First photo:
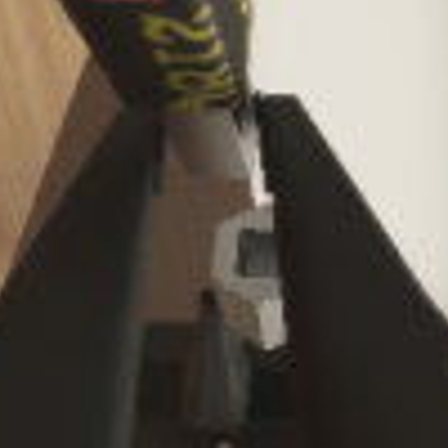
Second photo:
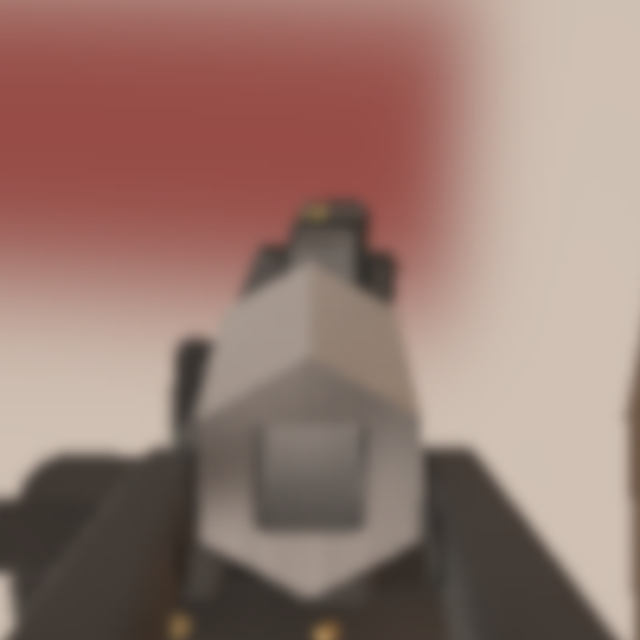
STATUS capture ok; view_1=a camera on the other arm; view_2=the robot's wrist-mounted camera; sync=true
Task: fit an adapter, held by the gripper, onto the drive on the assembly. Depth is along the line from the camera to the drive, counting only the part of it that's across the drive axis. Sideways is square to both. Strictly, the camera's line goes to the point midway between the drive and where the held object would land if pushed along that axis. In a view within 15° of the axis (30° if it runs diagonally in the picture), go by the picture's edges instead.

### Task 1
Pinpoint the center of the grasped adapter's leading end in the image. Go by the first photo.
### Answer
[262, 253]
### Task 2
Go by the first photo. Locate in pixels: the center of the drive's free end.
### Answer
[223, 144]
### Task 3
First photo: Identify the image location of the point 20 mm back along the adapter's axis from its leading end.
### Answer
[265, 281]
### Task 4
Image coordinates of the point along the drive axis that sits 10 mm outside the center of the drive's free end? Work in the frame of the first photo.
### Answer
[232, 164]
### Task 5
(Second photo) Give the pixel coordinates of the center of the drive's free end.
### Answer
[322, 279]
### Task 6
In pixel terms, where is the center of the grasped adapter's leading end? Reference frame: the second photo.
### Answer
[309, 360]
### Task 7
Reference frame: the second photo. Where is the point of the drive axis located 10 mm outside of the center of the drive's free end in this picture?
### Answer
[320, 286]
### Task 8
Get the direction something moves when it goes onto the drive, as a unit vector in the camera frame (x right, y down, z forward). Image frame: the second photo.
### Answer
[0.04, -0.23, 0.97]
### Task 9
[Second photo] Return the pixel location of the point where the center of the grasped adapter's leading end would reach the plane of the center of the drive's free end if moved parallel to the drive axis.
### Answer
[327, 287]
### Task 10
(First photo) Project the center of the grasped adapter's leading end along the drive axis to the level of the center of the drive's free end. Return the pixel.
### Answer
[217, 152]
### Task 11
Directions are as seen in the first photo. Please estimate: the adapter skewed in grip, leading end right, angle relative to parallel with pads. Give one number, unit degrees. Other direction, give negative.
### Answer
0
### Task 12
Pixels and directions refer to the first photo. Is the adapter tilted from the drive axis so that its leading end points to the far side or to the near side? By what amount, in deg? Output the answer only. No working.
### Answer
4° to the far side
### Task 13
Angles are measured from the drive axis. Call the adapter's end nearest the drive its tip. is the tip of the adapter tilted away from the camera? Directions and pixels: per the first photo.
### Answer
yes
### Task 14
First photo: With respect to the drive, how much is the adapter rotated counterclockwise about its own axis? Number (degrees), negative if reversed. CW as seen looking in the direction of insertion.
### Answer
-1
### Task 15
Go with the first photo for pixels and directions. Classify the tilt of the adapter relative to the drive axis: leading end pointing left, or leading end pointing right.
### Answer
right
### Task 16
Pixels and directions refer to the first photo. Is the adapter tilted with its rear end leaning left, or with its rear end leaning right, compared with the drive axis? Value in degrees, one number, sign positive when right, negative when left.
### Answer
-5
